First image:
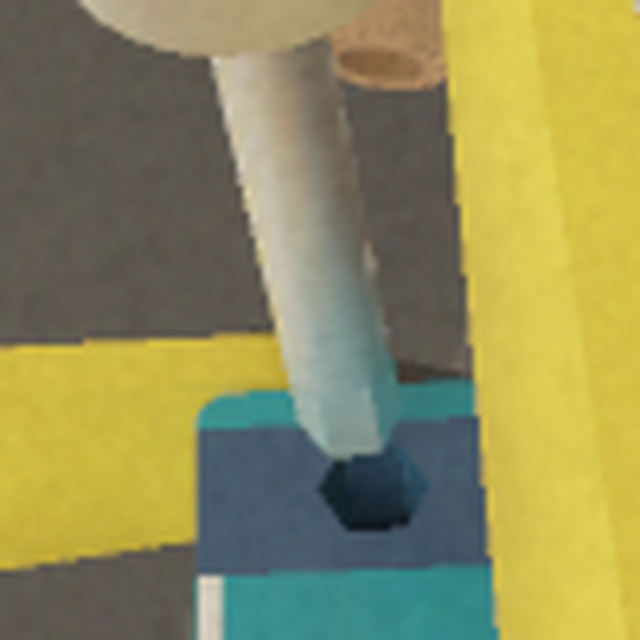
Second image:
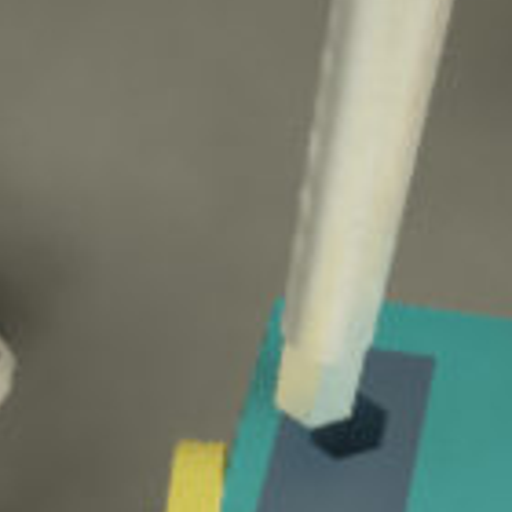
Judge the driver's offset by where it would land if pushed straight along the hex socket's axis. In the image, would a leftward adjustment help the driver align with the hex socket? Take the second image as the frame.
No
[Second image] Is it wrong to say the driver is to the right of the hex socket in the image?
Yes
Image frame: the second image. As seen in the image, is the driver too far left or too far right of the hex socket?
Too far left
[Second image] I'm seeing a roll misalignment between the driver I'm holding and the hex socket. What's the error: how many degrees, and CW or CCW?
5° CCW
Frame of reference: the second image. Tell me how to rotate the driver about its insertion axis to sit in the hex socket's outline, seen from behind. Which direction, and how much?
Clockwise, 5 degrees
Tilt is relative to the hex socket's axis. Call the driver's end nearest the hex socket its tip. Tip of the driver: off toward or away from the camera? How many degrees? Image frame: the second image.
Away, 3°
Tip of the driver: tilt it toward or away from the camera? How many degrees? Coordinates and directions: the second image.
Toward, 3°
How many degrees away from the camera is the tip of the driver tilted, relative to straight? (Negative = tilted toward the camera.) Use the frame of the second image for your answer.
3°
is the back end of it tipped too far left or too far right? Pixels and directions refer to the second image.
right
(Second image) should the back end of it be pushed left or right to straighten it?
left
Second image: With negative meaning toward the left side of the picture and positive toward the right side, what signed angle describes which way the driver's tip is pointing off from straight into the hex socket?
-7°
